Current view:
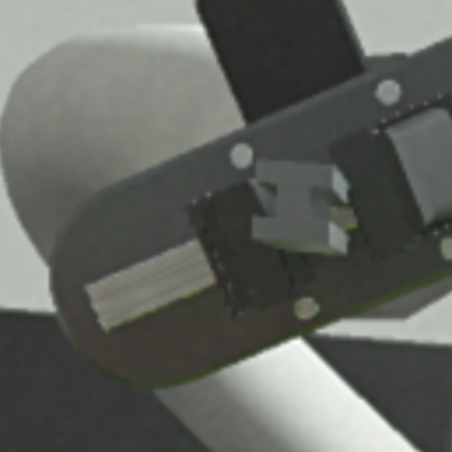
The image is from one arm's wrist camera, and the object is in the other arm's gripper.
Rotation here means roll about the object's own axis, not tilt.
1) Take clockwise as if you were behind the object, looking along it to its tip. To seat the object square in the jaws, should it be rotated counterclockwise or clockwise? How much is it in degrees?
Clockwise, 26.4°
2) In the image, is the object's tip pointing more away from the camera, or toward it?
Toward
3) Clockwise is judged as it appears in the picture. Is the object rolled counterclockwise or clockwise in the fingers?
Clockwise
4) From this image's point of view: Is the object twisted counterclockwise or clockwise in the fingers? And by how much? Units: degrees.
Clockwise, 26.4°
